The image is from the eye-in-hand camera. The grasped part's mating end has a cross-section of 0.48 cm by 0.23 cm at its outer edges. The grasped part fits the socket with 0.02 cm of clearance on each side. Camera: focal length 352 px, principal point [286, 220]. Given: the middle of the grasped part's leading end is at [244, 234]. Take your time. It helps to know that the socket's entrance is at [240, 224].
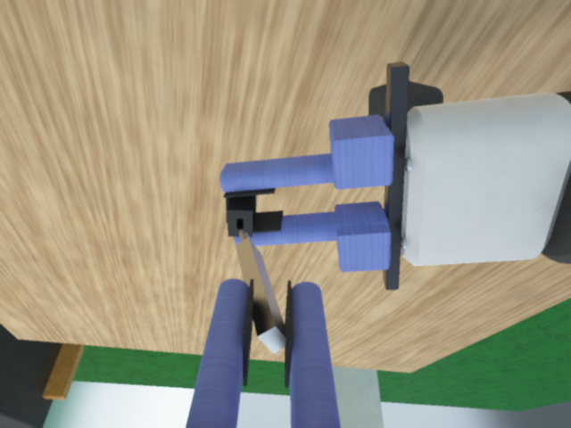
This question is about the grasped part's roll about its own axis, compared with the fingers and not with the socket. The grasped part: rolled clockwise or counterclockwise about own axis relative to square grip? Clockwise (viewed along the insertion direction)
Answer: counterclockwise
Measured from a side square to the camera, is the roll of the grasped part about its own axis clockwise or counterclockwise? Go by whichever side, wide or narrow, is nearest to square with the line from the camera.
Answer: counterclockwise
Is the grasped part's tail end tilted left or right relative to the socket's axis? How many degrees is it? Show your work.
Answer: Tip at [244, 234]
30 mm back along its center line: [259, 289]
If it were straight, that would be at [241, 291]
The difference has a component of 18.3 px right
At about 3.39 px/mm, that's 18.3 / 3.39 = 5.4 mm
Its tail end leans asin(5.4 / 30) = 10° that way, so its tip points left
Answer: 10° right
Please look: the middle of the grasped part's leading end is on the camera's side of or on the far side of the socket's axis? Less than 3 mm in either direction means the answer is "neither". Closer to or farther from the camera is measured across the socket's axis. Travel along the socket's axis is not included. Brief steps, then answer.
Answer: Tip at [244, 234], socket at [240, 224]
Gap along the axis ≈ 9.5 mm
Pushed straight in, it lands at [244, 220]
Its miss has a component of 3.8 px towards the camera
Scale that way ≈ 2.16 px/mm
Offset = 3.8 / 2.16 = 1.8 mm
Answer: neither
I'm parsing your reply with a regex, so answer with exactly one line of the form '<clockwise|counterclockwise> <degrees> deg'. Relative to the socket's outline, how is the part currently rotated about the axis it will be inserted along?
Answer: counterclockwise 31 deg
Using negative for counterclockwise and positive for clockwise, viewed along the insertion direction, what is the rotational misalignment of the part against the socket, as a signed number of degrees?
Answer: -31°
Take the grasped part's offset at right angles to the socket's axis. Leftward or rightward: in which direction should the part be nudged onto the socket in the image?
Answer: Leftward
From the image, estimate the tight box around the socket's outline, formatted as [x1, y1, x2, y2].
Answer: [236, 218, 243, 229]
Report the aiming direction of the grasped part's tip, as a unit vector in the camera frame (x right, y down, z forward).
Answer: [-0.26, -0.52, 0.82]
